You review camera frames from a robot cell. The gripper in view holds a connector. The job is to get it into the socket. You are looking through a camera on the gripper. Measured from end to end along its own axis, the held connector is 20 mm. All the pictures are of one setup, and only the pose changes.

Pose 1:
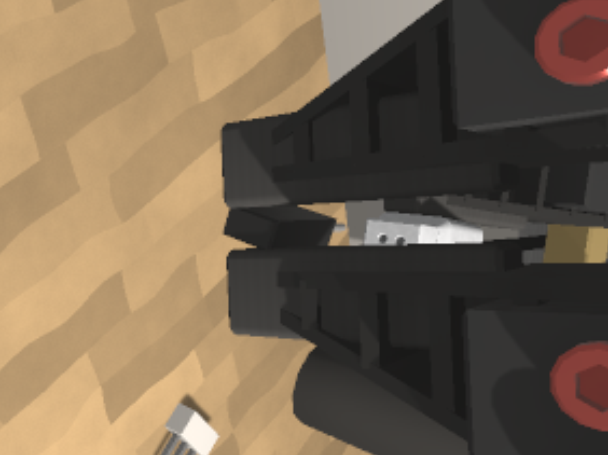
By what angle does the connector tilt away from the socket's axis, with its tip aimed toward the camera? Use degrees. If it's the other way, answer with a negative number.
0
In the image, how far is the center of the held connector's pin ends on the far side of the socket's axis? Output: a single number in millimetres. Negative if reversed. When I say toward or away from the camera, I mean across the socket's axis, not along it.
-1.4
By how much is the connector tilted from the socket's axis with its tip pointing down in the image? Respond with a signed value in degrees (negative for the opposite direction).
-5
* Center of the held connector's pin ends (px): [333, 224]
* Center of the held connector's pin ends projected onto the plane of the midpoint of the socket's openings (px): [401, 234]

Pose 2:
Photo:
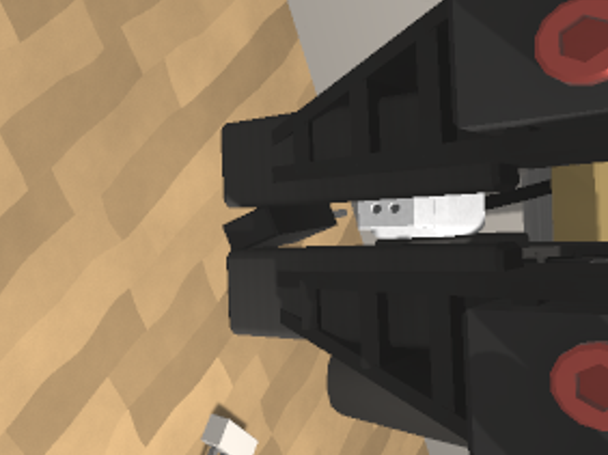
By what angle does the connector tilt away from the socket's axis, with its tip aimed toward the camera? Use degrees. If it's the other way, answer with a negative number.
1
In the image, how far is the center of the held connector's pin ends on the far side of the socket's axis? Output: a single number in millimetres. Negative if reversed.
0.0
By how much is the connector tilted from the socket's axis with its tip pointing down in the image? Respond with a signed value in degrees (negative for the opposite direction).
-3
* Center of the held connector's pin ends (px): [334, 216]
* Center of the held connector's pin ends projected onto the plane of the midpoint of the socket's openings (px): [385, 215]

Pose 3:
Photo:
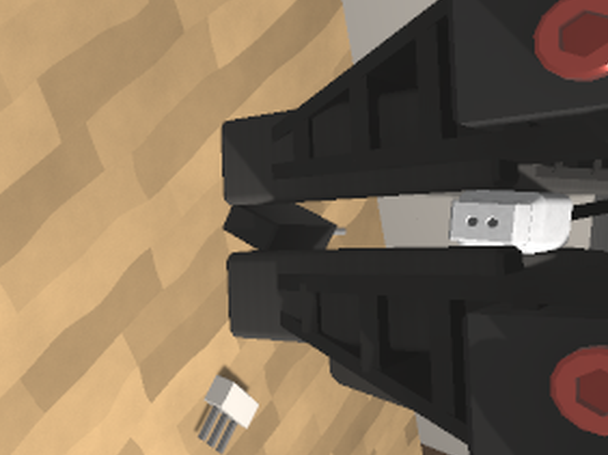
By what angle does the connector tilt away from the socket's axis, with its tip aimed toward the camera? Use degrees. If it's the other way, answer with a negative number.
0
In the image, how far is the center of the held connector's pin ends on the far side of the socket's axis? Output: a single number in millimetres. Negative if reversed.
10.2
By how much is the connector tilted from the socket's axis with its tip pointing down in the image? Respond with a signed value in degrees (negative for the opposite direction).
1
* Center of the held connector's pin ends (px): [333, 226]
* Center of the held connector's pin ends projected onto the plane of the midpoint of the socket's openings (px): [406, 223]

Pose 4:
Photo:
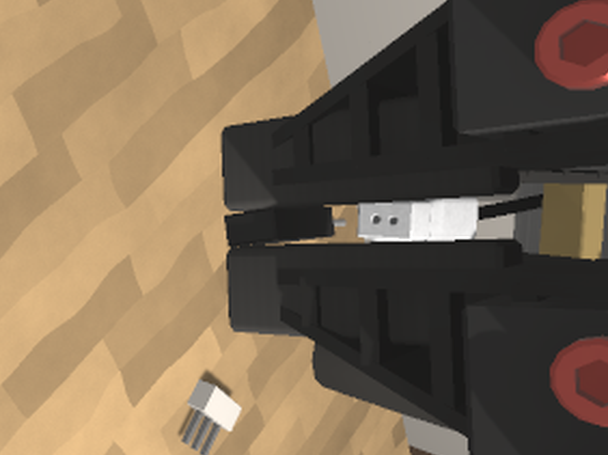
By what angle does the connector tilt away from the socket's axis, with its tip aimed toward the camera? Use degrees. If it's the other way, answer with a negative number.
0
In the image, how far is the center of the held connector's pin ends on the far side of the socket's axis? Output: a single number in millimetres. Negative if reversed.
-2.9
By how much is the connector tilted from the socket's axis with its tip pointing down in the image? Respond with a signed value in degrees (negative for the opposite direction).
0
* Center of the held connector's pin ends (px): [332, 223]
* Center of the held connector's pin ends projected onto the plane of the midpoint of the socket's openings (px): [403, 220]

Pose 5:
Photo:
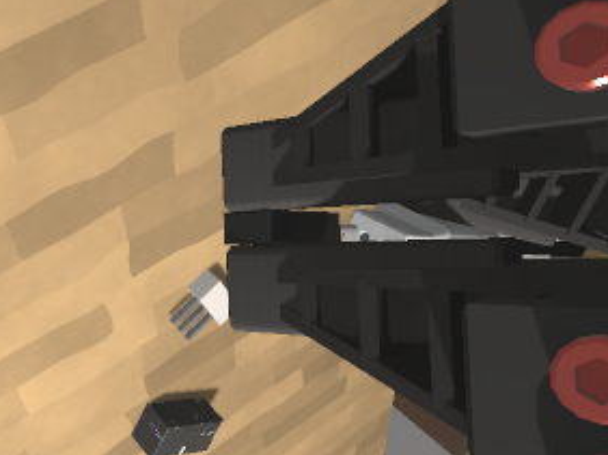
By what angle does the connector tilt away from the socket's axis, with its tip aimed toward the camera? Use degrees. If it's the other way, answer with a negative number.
1
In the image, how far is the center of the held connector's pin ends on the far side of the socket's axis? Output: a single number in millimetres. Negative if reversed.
-0.7
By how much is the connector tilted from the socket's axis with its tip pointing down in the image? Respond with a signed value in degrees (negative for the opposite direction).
-1
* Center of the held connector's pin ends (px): [344, 229]
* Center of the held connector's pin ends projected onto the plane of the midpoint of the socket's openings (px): [377, 230]

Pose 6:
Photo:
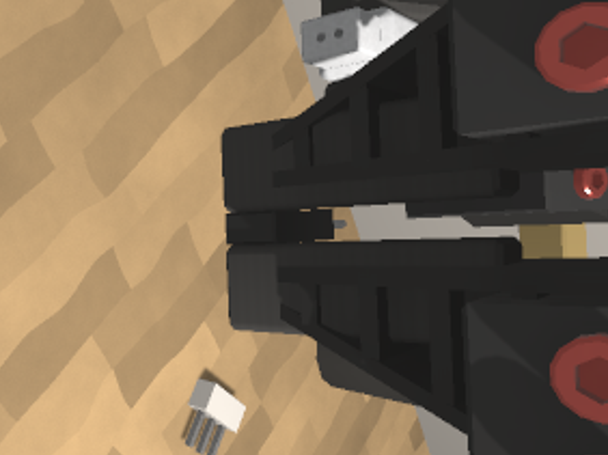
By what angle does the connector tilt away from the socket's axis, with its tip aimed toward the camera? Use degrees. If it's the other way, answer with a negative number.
0
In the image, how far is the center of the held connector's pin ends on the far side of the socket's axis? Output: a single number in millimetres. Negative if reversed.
-11.0
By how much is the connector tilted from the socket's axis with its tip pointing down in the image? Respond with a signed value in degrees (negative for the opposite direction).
0
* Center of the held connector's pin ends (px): [333, 224]
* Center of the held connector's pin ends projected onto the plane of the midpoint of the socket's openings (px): [361, 223]
